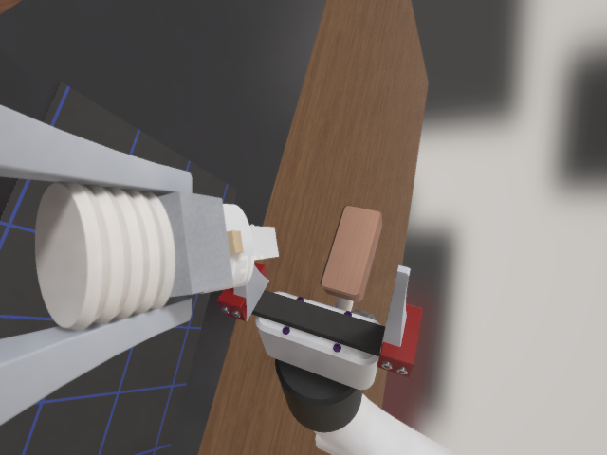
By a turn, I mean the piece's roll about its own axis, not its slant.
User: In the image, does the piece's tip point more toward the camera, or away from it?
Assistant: Away
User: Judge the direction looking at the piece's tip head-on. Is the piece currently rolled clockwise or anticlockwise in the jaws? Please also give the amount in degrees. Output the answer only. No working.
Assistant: Clockwise, 11°
